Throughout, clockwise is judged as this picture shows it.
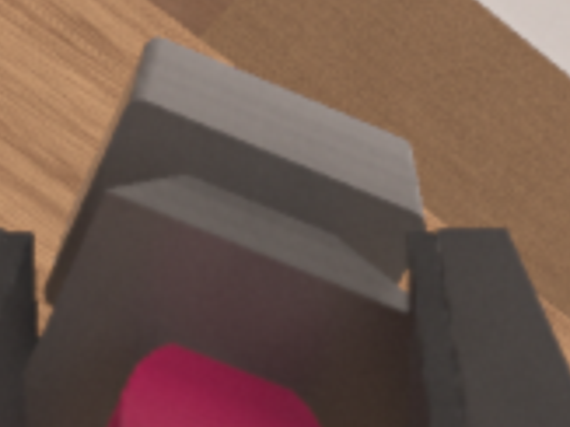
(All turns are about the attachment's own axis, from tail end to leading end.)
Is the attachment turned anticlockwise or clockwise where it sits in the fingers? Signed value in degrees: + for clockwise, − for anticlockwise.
24
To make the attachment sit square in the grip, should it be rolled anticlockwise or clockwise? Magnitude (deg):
24° anticlockwise
